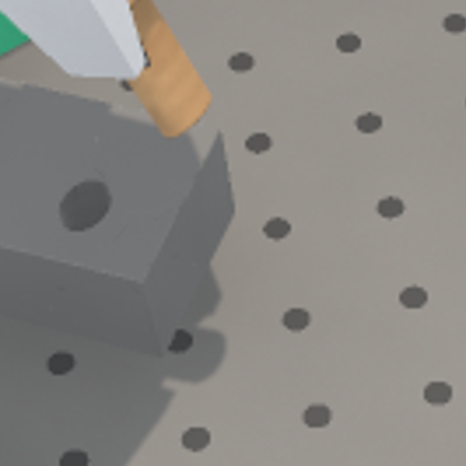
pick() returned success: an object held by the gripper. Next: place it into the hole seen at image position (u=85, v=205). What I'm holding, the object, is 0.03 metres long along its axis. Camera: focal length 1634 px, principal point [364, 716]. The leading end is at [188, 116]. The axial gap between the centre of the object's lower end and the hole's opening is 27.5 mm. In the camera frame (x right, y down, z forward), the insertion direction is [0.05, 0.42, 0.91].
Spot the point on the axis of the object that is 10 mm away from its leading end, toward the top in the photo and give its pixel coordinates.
[152, 61]
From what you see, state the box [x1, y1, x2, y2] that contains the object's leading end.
[166, 96, 210, 137]
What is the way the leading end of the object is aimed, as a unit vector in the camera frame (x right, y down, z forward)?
[0.47, 0.61, 0.63]
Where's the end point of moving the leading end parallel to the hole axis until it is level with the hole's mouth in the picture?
[212, 238]
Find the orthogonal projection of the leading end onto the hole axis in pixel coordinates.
[48, 83]
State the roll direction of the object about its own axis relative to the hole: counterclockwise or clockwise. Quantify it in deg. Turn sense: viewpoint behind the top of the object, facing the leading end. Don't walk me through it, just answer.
0°
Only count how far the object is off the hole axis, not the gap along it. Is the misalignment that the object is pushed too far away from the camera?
No
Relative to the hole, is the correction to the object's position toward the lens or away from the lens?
Away from the lens
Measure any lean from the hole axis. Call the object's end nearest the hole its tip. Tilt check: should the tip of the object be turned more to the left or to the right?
left
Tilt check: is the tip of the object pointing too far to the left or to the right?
right
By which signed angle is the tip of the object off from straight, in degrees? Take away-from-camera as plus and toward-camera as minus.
-24°
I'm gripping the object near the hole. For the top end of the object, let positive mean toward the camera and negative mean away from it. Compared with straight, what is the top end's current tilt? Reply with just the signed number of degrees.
-24
